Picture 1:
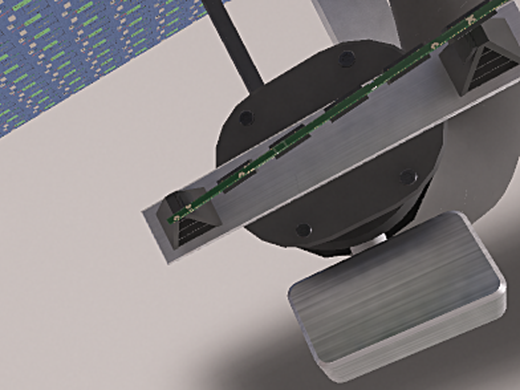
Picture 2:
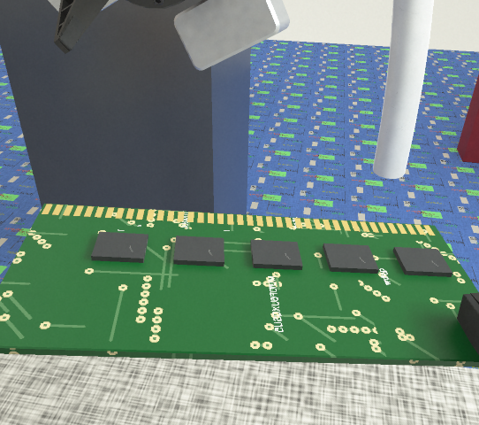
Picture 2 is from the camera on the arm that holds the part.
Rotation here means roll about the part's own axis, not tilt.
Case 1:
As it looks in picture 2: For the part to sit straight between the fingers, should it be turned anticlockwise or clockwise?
Anticlockwise

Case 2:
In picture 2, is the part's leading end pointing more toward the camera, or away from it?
Away

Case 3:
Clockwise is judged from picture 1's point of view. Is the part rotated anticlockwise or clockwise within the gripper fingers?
Anticlockwise

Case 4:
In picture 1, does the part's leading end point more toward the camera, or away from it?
Toward
